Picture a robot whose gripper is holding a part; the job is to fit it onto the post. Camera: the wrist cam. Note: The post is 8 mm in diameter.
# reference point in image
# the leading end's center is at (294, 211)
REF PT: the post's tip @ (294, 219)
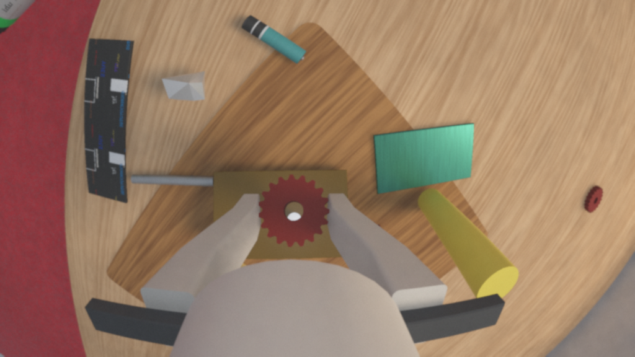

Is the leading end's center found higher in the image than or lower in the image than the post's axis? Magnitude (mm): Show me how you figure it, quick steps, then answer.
Leading end at (294, 211), post at (294, 219)
Gap along the axis ≈ 12.4 mm
Pushed straight on, it lands at (294, 212)
Its miss has a component of 7.5 px up in the image
Scale that way ≈ 1.74 px/mm
Offset = 7.5 / 1.74 = 4.3 mm
Final answer: Higher, 4.3 mm
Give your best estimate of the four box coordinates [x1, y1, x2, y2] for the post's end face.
[287, 212, 301, 226]
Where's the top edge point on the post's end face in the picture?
(294, 212)
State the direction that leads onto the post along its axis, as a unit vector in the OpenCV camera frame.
[-0.07, 0.14, 0.99]
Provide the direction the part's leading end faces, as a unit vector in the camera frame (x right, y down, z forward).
[-0.01, 0.17, 0.99]
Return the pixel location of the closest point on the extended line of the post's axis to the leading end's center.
(294, 219)
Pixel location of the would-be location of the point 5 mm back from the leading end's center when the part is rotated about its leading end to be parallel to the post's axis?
(294, 211)
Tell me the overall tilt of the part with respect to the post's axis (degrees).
4°
